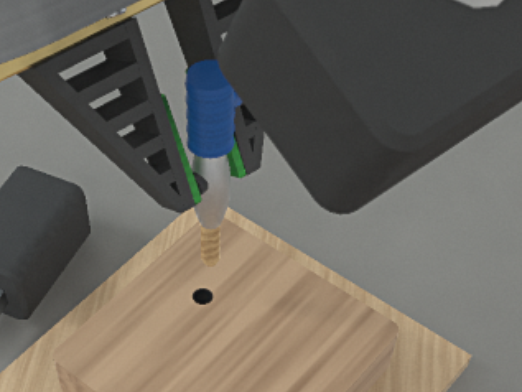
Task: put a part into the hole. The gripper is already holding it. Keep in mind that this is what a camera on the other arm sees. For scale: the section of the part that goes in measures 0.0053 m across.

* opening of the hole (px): [202, 296]
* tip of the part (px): [210, 262]
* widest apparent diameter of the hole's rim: 20 px
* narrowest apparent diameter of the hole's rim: 16 px
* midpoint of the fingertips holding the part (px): [211, 187]
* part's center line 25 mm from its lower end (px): [210, 195]
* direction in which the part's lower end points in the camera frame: [0.02, 0.56, 0.83]
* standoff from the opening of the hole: 12.5 mm
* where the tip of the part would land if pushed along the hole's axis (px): [210, 291]

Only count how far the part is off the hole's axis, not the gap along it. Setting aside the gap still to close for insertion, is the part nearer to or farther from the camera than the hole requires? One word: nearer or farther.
farther

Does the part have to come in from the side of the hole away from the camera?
Yes

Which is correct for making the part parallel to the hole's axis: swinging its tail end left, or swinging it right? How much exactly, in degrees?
0 degrees

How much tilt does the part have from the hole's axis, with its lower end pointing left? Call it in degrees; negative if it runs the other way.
0

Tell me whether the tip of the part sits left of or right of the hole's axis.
right

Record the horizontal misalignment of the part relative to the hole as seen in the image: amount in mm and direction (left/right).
2.3 mm right

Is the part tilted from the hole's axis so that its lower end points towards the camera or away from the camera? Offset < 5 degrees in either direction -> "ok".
ok

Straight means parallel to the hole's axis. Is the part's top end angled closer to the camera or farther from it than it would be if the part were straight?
It's angled farther from the camera.
